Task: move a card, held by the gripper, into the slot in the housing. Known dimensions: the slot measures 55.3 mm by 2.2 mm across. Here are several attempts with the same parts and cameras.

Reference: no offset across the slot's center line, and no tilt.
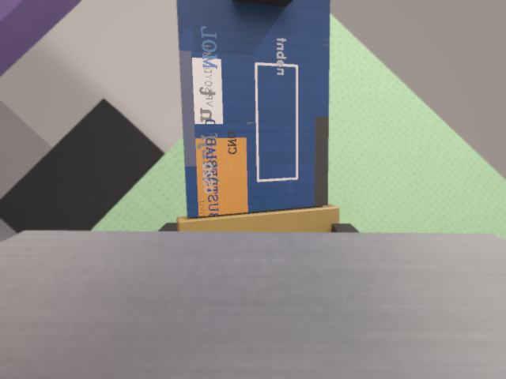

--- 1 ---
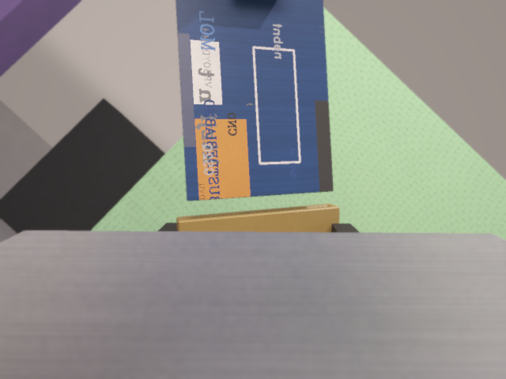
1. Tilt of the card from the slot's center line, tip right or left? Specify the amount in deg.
2.2° right
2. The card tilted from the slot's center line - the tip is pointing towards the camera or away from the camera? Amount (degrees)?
7.9° towards
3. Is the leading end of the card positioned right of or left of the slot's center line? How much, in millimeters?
1.2 mm right
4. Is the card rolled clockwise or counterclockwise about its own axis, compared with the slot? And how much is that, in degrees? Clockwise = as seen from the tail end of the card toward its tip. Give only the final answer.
0.3° counterclockwise
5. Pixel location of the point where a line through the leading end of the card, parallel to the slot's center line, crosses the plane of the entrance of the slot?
(265, 214)
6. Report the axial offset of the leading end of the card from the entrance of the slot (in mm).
6.6

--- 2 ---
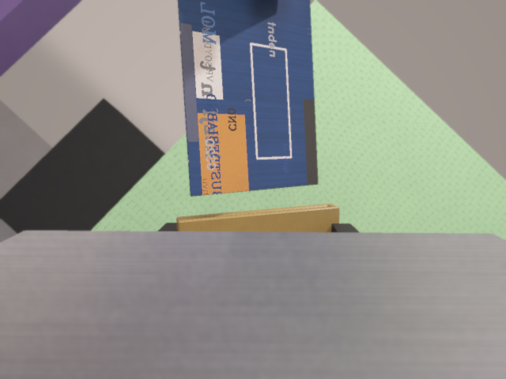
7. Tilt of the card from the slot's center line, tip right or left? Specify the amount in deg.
2.1° right
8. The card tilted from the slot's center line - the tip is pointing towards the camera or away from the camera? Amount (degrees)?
5.1° towards
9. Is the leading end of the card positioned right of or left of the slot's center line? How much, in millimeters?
0.0 mm
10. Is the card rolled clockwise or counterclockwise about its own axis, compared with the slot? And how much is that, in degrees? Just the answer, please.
13.8° counterclockwise
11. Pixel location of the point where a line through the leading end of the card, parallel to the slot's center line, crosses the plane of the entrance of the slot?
(261, 211)
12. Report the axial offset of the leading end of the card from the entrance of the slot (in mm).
8.1

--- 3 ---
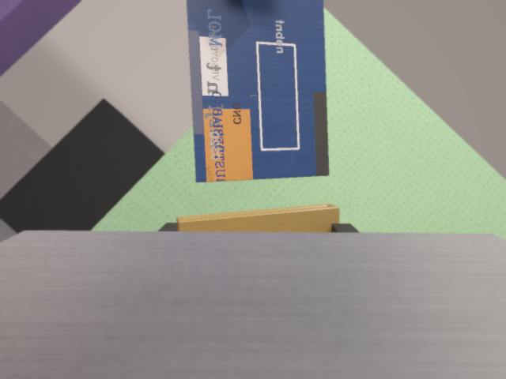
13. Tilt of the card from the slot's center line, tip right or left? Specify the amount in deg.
1.5° right
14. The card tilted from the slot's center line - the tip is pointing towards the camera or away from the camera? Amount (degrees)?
5.4° towards
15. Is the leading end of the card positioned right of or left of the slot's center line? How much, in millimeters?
1.8 mm right
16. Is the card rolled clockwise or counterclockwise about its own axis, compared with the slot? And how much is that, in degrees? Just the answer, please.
1.7° clockwise
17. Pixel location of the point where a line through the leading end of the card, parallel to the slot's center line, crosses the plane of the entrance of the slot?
(266, 206)
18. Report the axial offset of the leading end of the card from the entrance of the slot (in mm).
10.9

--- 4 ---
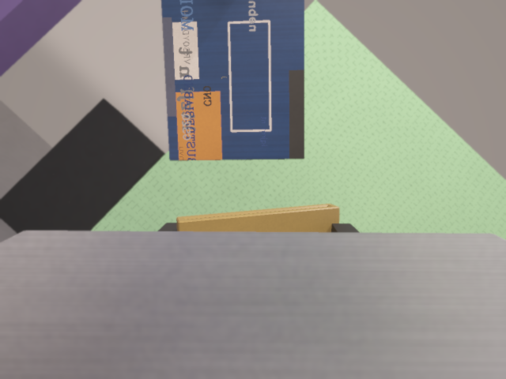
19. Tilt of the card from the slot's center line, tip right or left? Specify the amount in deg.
0.1° left
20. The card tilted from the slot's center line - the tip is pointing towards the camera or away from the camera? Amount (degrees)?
0.2° towards
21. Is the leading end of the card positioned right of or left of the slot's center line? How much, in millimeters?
9.4 mm left
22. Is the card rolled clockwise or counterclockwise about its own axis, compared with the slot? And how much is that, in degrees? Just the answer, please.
21.9° clockwise
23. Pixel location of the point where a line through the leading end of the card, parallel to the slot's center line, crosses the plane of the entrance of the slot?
(237, 204)
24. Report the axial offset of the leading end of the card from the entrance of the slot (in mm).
18.2

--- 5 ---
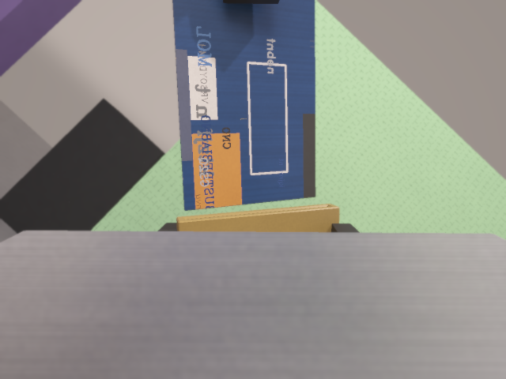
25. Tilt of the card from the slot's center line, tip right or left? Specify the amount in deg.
0.5° right
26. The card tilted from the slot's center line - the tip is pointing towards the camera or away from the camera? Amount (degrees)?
0.4° towards
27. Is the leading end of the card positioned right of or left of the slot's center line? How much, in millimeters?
2.5 mm left
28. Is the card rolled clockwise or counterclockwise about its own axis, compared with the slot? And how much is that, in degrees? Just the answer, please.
5.0° counterclockwise
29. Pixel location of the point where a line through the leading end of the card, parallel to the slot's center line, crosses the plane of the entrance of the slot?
(255, 208)
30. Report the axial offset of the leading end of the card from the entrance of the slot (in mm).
1.9

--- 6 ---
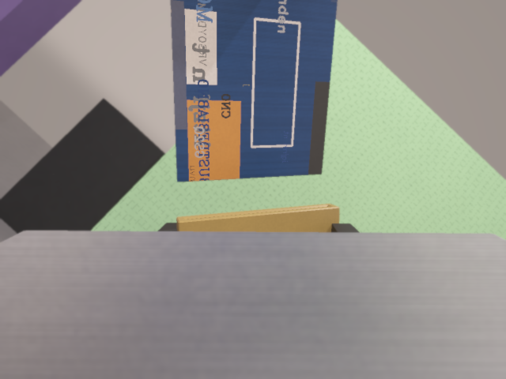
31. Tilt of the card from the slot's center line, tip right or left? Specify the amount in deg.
2.9° left
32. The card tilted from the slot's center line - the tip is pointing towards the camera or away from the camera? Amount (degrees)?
8.5° away
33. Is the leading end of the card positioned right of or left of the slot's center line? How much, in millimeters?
2.6 mm left
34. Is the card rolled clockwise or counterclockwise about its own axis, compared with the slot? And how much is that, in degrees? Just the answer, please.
0.0°
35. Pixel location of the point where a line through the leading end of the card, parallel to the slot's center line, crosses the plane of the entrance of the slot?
(254, 212)
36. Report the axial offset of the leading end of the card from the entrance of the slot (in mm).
12.6

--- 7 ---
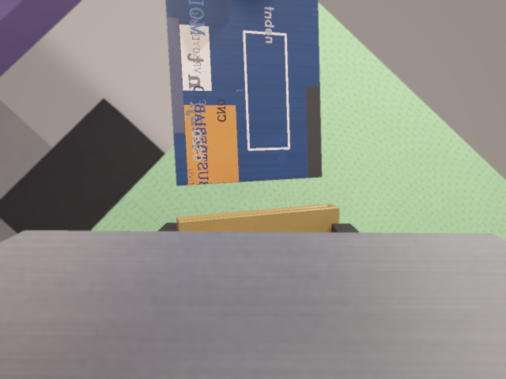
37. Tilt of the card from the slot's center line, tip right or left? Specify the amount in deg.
1.2° right
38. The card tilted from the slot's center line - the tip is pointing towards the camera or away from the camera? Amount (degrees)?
3.3° towards
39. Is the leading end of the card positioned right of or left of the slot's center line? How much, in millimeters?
2.8 mm left
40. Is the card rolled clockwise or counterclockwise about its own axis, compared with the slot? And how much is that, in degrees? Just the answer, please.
1.6° clockwise
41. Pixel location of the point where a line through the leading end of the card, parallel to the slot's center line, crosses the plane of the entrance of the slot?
(254, 212)
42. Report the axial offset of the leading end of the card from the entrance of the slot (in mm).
11.4
